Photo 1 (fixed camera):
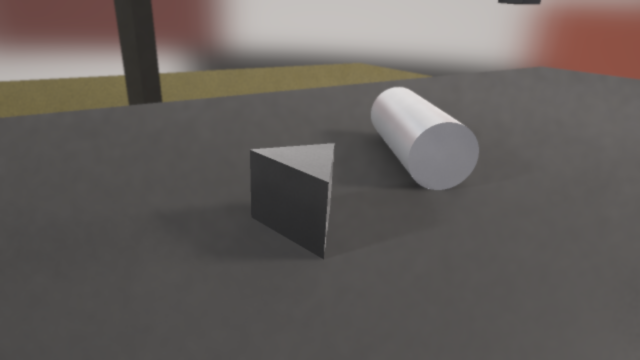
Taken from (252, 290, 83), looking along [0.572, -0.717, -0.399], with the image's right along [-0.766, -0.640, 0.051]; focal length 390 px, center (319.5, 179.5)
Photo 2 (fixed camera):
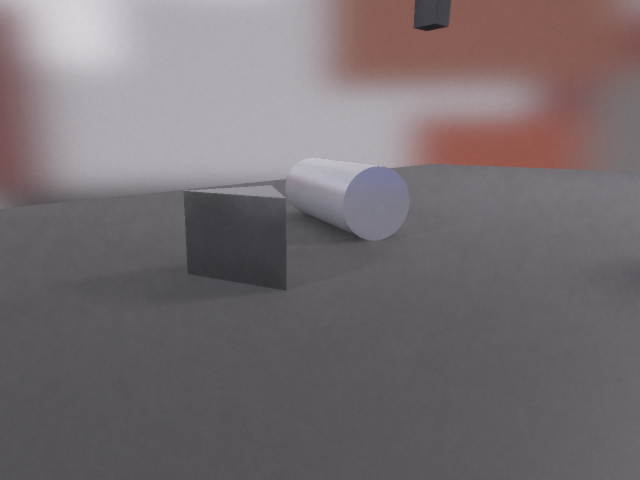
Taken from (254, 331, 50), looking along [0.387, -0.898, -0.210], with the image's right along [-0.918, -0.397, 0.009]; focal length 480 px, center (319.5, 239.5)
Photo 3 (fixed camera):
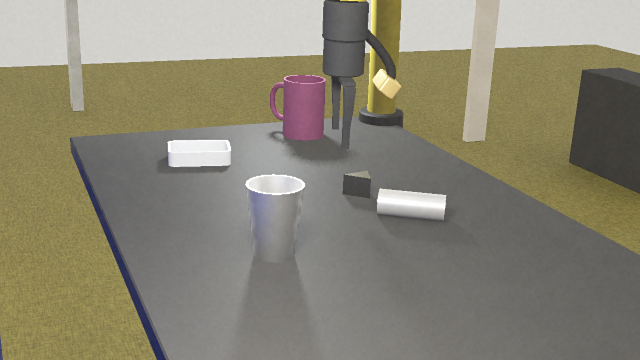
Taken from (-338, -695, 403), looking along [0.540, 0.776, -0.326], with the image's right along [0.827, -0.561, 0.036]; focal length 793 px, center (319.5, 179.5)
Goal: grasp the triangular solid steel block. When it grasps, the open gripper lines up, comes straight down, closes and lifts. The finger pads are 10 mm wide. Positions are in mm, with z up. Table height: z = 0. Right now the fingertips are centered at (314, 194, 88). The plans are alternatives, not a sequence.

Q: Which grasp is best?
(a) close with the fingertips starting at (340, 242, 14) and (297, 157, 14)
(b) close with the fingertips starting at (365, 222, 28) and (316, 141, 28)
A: (b)

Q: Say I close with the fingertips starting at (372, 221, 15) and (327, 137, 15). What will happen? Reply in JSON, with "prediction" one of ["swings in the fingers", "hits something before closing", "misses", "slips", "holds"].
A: {"prediction": "holds"}

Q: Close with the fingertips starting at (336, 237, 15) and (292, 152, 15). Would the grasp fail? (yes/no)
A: yes

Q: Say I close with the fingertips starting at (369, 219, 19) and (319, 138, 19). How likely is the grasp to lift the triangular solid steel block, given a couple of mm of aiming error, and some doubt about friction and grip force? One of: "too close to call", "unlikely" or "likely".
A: likely
